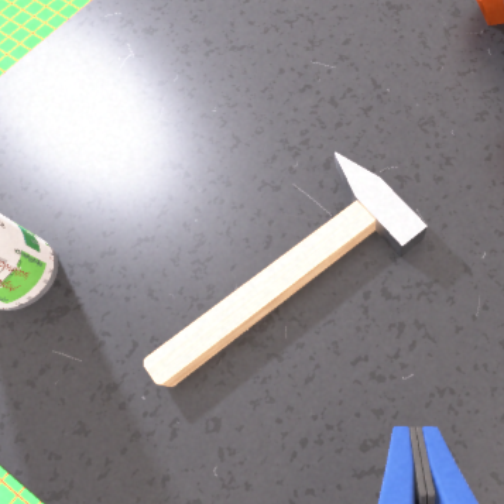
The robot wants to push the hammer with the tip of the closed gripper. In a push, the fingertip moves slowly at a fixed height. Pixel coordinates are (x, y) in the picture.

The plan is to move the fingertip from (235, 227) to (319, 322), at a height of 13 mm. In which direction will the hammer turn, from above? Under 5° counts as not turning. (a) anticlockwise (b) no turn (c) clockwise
a
